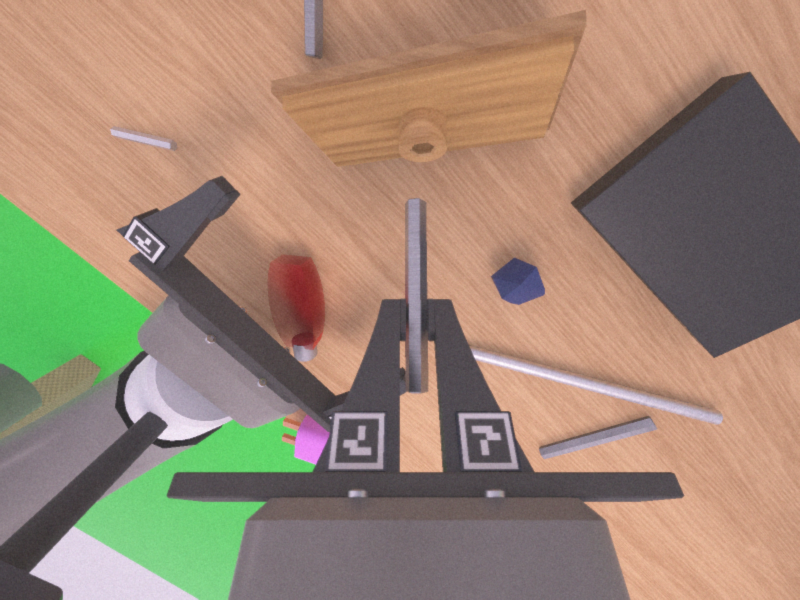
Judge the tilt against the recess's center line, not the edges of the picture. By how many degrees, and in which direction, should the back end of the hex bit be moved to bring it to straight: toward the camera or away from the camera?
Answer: 4°, away from the camera
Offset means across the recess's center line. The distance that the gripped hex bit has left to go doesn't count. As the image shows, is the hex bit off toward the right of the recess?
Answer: No
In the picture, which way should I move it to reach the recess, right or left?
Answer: right
